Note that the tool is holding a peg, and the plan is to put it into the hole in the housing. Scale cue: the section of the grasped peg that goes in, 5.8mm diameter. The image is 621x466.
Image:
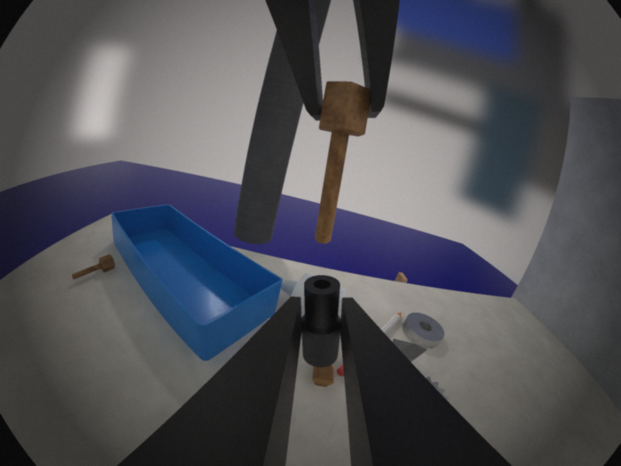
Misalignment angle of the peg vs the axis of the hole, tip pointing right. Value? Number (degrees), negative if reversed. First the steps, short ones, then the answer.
Tip at (322, 241)
50 mm back along its center line: (346, 98)
If it were straight, that would be at (324, 96)
The difference has a component of 21.2 px right
At about 3.09 px/mm, that's 21.2 / 3.09 = 6.9 mm
Its back end leans asin(6.9 / 50) = 8° that way, so its tip points left
Answer: -8
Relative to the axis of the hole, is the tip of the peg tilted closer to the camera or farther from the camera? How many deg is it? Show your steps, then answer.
If it were straight, the peg would be seen about 68° from end-on
It's seen about 68° from end-on
Its back end leans 68 - 68 = 0°
Answer: 0°
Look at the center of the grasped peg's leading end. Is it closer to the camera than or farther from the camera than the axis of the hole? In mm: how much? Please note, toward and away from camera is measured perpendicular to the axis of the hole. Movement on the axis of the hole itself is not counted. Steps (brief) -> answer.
Tip at (322, 241), hole at (322, 284)
Gap along the axis ≈ 13.7 mm
Pushed straight in, it lands at (321, 274)
Its miss has a component of 9.5 px farther from the camera
Scale that way ≈ 1.41 px/mm
Offset = 9.5 / 1.41 = 6.7 mm
Answer: 6.7 mm farther
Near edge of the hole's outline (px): (322, 288)
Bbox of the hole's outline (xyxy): [313, 279, 330, 288]
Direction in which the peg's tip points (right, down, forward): [-0.15, 0.93, 0.33]
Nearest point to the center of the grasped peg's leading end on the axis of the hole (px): (322, 249)
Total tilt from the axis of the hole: 8°
